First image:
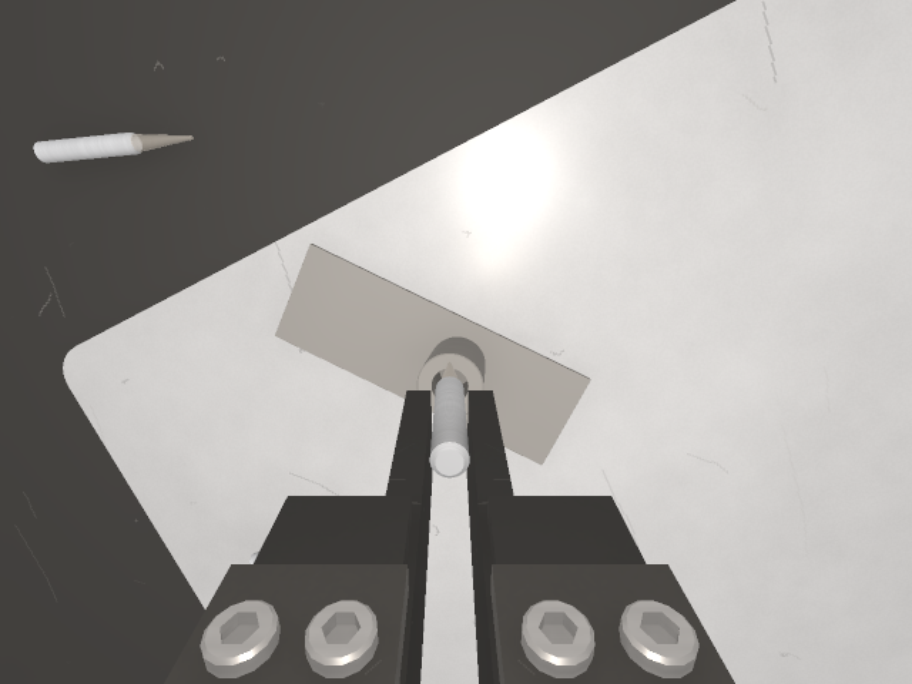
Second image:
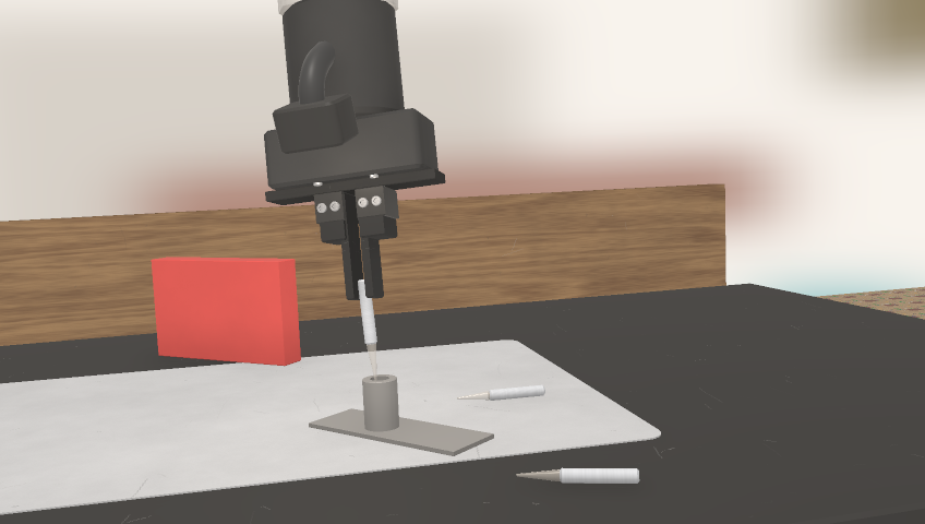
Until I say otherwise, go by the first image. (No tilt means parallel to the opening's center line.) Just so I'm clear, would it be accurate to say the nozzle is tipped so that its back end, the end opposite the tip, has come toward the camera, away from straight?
No
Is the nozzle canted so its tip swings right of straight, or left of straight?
Left
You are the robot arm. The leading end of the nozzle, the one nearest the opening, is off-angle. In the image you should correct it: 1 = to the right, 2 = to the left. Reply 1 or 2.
1
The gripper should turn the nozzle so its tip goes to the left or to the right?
So the tip goes to the right.
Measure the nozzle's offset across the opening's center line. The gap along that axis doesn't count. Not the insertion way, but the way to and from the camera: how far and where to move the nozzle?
6.8 mm farther from the camera
